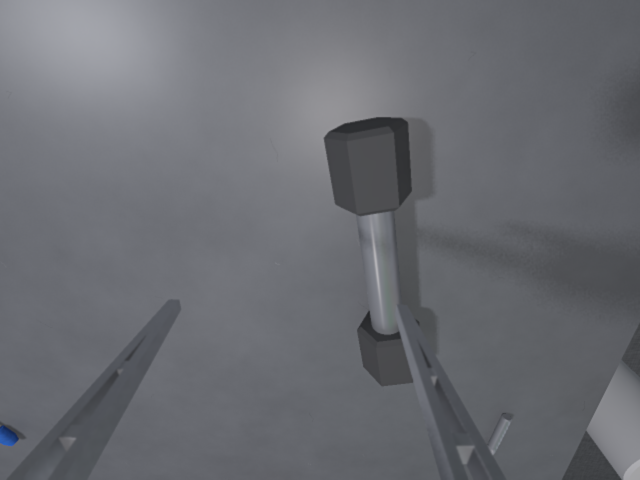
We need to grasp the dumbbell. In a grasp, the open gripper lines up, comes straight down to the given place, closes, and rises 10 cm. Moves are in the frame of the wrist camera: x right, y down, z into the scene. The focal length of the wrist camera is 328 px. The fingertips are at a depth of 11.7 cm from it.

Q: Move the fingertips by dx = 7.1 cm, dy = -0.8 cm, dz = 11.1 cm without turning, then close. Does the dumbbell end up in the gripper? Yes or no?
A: Yes
